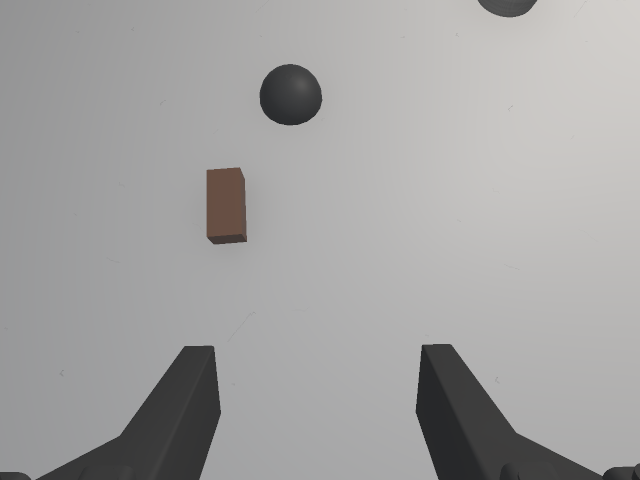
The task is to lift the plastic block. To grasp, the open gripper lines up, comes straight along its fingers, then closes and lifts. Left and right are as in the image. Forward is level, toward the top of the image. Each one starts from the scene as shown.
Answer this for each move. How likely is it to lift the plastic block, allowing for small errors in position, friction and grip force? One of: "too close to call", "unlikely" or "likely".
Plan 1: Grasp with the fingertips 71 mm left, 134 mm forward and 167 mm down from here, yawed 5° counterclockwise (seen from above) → likely
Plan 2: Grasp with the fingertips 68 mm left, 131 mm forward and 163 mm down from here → likely
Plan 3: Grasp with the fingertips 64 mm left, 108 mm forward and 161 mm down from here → likely
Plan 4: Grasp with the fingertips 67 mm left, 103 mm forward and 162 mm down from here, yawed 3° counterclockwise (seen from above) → likely
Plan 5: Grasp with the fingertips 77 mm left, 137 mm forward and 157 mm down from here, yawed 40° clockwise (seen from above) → unlikely
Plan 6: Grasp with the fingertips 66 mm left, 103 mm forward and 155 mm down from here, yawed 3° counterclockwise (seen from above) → likely
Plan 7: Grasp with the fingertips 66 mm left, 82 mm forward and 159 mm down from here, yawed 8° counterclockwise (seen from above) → too close to call
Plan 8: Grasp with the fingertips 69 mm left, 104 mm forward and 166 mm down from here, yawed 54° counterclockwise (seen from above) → unlikely
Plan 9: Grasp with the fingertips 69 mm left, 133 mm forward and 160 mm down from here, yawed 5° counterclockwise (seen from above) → likely
